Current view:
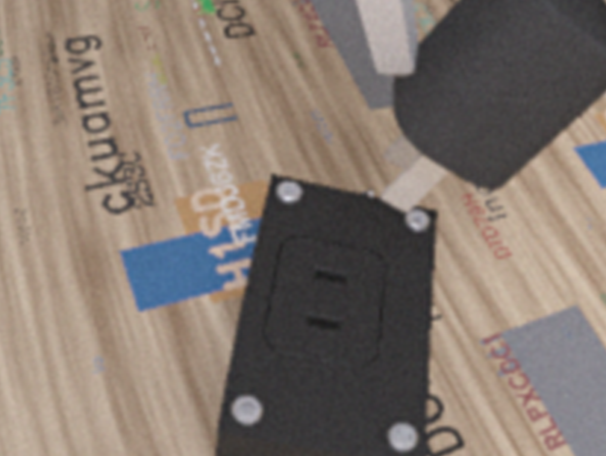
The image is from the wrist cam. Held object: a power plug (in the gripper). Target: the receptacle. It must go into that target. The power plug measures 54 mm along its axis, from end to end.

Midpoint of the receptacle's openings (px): [327, 298]
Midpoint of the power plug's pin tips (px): [393, 183]
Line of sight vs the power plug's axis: 57 deg
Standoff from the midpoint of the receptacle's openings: 31.4 mm
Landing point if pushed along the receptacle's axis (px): [363, 267]
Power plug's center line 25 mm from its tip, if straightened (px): [426, 96]
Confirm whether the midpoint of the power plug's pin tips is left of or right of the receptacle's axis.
Right
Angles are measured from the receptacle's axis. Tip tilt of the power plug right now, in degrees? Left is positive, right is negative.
+20°
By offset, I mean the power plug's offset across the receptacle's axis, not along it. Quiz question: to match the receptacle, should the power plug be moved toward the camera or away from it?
Toward it
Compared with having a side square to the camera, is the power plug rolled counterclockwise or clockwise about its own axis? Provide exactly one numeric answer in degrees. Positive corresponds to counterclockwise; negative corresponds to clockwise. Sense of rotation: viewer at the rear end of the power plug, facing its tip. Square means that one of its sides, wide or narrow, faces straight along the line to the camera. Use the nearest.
26
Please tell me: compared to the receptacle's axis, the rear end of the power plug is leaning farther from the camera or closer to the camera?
Farther
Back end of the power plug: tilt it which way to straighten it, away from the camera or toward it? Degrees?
Toward the camera, 12°
